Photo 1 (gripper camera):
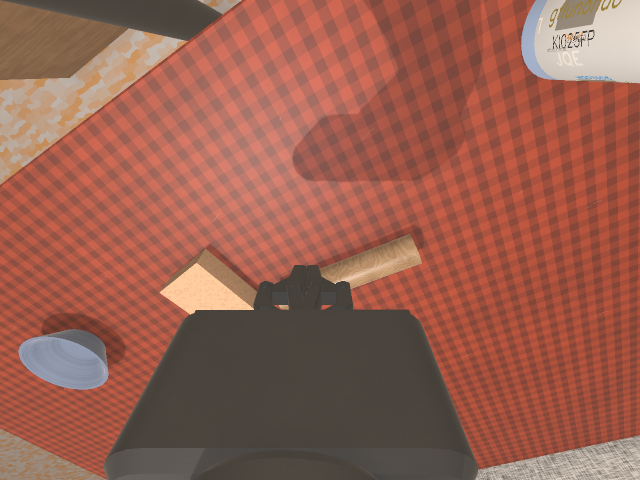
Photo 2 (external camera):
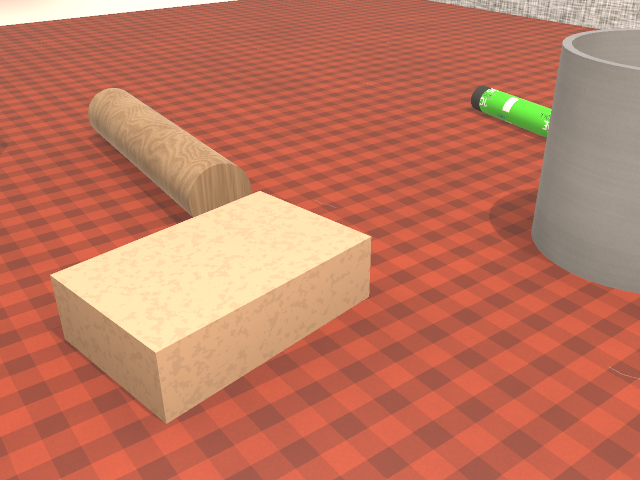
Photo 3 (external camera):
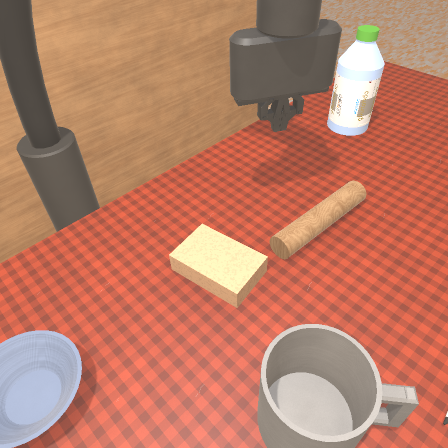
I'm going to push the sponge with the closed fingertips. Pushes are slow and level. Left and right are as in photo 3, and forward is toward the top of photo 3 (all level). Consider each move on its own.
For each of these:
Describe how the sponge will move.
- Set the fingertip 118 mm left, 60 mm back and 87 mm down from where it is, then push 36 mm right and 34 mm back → It slides, and turns clockwise by about 15° (seen from above).
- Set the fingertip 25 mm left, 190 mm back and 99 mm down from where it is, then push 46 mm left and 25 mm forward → It slides, and turns clockwise by about 25° (seen from above).
